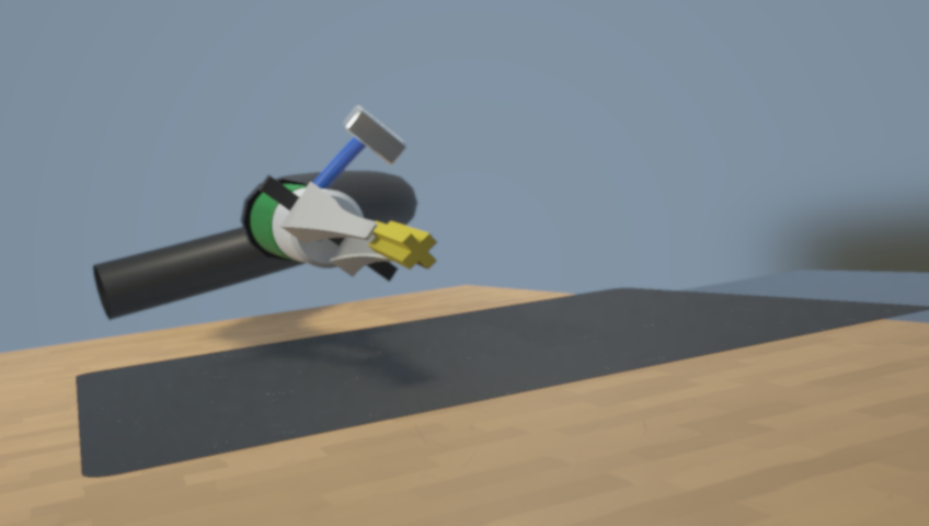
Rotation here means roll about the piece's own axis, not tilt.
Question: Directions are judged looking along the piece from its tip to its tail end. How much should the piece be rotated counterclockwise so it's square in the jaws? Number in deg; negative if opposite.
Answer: 10
